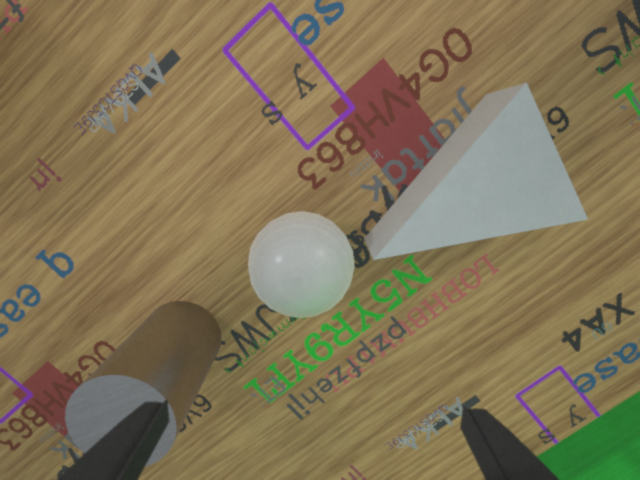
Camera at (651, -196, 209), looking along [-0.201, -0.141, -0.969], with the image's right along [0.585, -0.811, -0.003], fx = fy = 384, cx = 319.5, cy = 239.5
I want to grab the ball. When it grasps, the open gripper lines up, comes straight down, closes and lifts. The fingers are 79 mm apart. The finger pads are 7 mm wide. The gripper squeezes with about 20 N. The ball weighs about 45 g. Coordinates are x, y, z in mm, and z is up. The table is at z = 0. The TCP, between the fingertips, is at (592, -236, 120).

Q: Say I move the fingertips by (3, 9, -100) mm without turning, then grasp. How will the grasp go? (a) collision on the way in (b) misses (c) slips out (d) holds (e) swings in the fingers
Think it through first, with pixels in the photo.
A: Open fingertips: (231, 266) and (383, 269)
Their height above the table: 20 mm
Way in: clear.
The fingers overlap it by 32 mm from their tips.
Width at the pads: 52 mm
Once gripped, the pads press on it about 10° from head-on.
Weight: about 45 g
Center of mass: (301, 264), 4 mm horizontally from the middle of where it's gripped
The pads can hold that.
Answer: d
